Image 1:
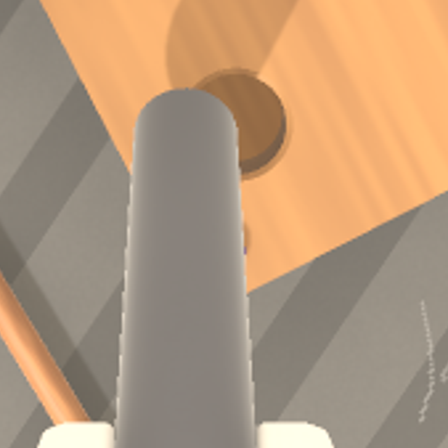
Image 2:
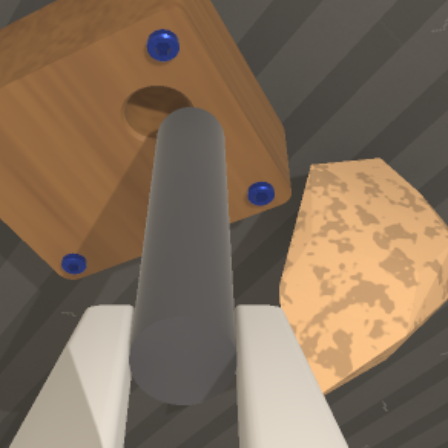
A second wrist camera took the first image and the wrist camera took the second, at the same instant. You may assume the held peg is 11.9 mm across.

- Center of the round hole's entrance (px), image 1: (236, 124)
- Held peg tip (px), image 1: (185, 134)
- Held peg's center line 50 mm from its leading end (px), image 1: (185, 389)
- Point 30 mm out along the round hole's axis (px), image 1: (237, 147)
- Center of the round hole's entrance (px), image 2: (157, 115)
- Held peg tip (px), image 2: (190, 140)
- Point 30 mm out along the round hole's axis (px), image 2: (156, 239)
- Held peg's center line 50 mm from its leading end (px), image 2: (186, 276)
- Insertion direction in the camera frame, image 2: [-0.02, -0.82, 0.57]
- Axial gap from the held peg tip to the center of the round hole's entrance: 7.3 mm
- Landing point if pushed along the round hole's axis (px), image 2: (190, 112)
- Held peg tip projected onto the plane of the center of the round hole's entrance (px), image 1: (186, 129)
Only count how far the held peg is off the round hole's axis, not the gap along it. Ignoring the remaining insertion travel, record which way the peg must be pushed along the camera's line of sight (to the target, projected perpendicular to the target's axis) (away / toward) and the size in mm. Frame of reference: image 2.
Away, 0.7 mm
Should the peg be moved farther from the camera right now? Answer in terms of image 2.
Yes
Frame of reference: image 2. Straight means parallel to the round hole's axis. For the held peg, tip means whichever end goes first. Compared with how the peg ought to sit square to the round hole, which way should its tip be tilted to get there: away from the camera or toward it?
Toward it
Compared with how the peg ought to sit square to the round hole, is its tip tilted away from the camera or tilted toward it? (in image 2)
Away from the camera
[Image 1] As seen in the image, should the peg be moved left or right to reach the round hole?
Right
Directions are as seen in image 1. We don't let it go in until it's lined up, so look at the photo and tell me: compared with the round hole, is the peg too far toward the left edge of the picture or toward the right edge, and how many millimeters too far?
Toward the left edge, 5.9 mm
